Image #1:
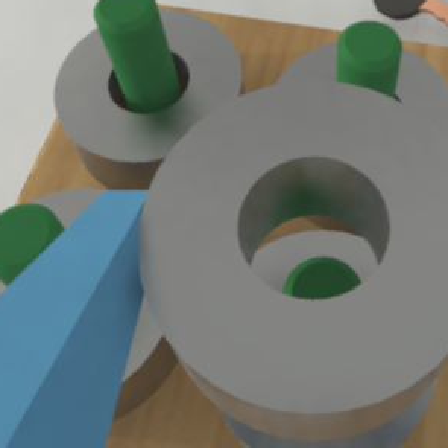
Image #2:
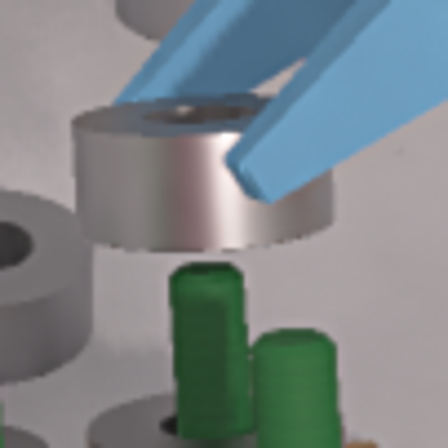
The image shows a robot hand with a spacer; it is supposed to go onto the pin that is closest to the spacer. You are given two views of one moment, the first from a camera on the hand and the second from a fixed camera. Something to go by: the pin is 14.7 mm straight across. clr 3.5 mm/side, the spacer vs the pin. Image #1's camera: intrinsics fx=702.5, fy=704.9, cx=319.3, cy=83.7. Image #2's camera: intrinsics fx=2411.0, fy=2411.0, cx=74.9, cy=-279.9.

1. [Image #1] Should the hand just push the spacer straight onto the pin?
Yes. It's lined up and straight, so guide it straight on.
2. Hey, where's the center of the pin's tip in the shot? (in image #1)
[323, 292]
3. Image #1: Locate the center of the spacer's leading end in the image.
[314, 275]
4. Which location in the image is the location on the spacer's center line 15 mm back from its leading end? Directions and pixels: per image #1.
[314, 240]
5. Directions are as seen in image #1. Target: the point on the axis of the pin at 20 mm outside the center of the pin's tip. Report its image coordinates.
[324, 248]
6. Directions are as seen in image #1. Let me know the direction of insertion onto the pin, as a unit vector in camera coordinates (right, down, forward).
[0.00, 0.58, 0.82]
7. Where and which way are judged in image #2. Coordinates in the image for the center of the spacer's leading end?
[206, 224]
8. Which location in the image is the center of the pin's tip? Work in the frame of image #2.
[205, 267]
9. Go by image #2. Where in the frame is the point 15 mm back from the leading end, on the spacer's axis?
[201, 146]
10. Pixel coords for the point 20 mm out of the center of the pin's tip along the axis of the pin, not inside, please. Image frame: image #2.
[198, 163]
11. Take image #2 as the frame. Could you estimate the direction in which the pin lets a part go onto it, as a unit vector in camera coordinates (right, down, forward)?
[0.06, 1.00, -0.01]
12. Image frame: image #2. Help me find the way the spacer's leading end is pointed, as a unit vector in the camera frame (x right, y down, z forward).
[0.06, 1.00, -0.01]
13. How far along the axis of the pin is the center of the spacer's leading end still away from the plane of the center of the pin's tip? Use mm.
9 mm
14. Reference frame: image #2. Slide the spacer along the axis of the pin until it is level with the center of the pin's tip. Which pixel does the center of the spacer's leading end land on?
[209, 268]
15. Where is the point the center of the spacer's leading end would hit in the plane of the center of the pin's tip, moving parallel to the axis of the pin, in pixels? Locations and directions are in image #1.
[314, 293]
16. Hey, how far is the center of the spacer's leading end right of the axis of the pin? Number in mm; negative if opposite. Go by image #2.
1
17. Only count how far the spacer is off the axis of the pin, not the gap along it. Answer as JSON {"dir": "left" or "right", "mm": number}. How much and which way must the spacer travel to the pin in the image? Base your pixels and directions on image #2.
{"dir": "left", "mm": 1}
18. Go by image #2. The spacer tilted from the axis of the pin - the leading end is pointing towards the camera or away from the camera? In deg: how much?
0 degrees
